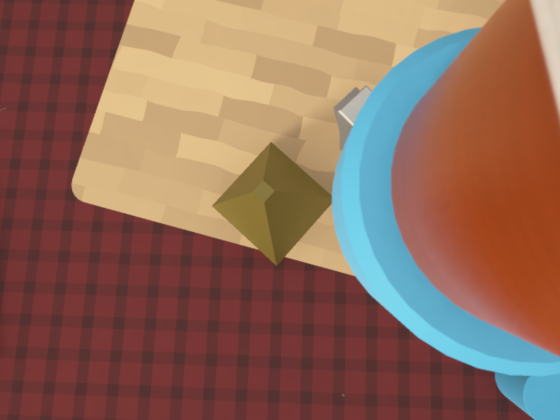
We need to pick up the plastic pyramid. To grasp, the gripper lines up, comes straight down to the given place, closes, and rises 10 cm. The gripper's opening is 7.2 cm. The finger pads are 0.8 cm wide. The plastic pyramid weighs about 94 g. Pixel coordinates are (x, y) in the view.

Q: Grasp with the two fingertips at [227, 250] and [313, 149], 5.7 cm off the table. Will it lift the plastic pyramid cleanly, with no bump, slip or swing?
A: Yes.
